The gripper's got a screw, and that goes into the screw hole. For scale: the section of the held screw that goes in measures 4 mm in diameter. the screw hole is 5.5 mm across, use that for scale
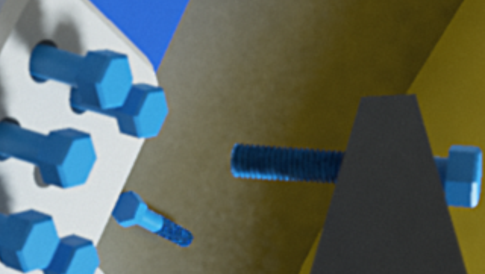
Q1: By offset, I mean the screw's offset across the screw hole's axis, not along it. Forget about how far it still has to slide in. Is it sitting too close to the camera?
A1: Yes
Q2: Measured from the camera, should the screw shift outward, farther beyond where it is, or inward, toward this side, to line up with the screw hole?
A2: Outward
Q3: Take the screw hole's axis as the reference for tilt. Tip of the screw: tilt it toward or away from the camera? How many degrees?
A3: Away, 11°
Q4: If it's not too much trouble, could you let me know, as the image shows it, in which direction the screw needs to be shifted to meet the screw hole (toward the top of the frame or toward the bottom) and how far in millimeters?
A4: Toward the bottom of the frame, 7 mm
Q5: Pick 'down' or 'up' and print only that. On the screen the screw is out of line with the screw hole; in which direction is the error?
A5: up
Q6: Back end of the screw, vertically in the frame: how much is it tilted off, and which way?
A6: 12°, up
